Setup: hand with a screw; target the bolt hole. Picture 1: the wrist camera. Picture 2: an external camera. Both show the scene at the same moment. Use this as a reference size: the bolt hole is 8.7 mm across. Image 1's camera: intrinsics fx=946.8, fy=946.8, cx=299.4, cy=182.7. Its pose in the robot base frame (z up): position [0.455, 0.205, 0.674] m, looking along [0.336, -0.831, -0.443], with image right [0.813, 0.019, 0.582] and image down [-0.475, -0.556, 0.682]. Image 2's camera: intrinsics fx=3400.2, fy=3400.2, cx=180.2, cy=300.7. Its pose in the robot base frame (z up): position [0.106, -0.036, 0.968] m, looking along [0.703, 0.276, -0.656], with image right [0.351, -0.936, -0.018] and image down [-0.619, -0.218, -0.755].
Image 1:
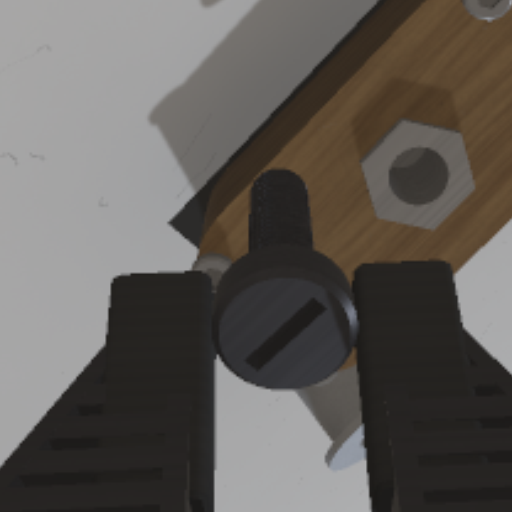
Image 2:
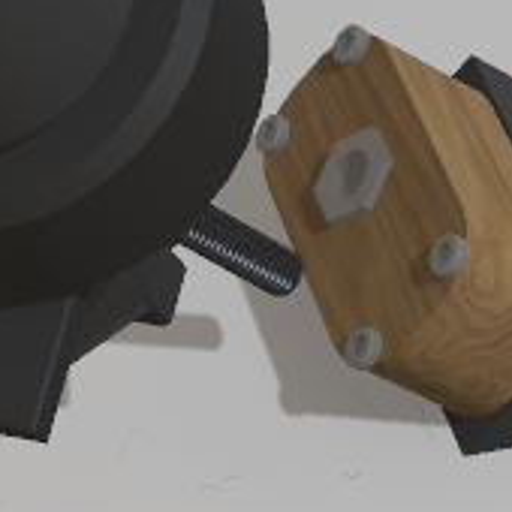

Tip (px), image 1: (278, 193)
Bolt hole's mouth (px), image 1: (418, 176)
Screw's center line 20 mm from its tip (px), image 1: (282, 267)
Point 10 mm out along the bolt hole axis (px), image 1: (430, 197)
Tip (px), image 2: (286, 275)
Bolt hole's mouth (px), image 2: (348, 174)
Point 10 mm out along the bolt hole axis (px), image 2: (303, 150)
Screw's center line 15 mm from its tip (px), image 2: (224, 240)
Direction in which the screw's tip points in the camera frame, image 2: [0.67, 0.36, 0.65]
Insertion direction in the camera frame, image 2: [0.76, 0.35, 0.55]
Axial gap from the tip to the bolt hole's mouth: 6 mm
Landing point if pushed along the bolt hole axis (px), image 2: (316, 289)
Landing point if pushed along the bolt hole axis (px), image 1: (278, 179)

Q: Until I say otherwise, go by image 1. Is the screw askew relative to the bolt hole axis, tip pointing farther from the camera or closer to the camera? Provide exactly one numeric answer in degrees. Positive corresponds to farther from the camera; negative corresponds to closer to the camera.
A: -8

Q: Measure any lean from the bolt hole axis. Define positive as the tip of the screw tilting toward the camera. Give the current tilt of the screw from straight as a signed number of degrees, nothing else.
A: 8
